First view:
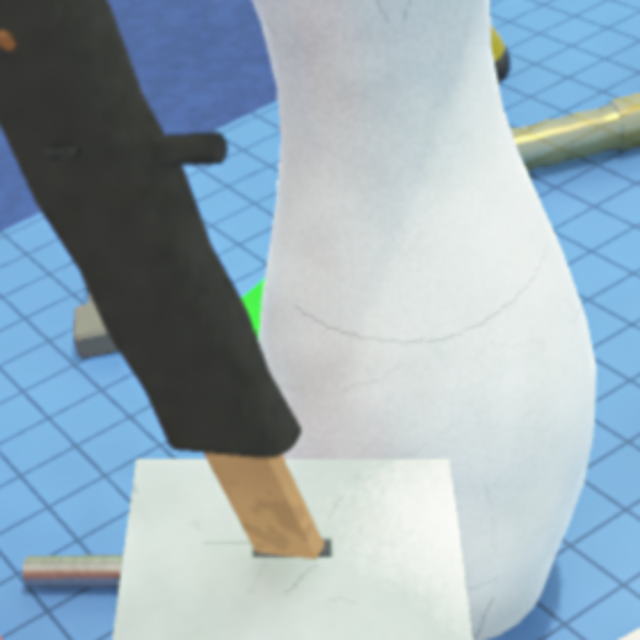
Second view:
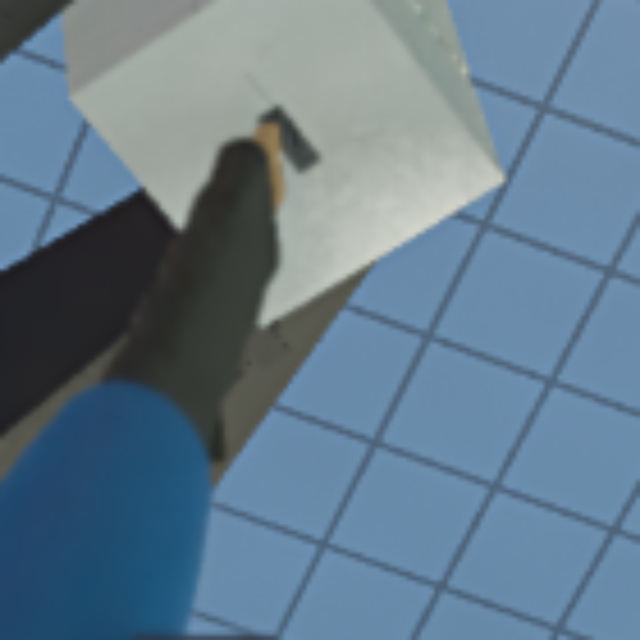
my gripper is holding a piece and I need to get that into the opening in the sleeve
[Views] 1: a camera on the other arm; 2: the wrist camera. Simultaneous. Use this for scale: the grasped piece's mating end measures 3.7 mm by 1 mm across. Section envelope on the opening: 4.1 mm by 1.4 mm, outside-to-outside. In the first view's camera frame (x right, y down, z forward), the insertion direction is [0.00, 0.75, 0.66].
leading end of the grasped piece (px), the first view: (290, 548)
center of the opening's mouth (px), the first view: (292, 548)
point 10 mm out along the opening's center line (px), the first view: (292, 391)
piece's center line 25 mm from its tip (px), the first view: (79, 128)
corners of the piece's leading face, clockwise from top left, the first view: (263, 537), (325, 545), (317, 560), (255, 552)
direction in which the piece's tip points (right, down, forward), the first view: [0.33, 0.66, 0.67]
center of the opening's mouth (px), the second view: (289, 139)
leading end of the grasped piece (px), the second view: (272, 158)
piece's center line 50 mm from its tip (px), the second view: (73, 597)
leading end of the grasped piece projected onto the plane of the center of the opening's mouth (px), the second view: (270, 149)
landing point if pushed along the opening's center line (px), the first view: (290, 562)
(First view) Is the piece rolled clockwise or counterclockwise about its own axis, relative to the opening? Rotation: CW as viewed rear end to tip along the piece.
clockwise
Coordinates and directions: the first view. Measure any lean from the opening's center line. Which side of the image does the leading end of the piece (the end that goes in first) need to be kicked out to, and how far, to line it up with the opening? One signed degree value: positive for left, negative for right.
19°
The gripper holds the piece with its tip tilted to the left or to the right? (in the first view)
The tip is tilted to the right.
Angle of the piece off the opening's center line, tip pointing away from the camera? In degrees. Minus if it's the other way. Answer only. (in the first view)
4
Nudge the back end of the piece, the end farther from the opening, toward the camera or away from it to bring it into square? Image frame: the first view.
Away from it
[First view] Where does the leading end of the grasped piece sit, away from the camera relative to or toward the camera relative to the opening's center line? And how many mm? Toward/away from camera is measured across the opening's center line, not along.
toward, 1.1 mm
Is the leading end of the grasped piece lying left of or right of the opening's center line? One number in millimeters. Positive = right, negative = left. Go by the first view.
-0.1
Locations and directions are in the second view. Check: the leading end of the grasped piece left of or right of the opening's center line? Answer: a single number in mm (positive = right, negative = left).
-1.0
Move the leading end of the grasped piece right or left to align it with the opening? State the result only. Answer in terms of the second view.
right
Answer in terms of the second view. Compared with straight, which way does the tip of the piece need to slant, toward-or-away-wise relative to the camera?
Toward the camera
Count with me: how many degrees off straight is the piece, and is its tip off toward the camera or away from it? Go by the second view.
16 degrees, away from the camera.
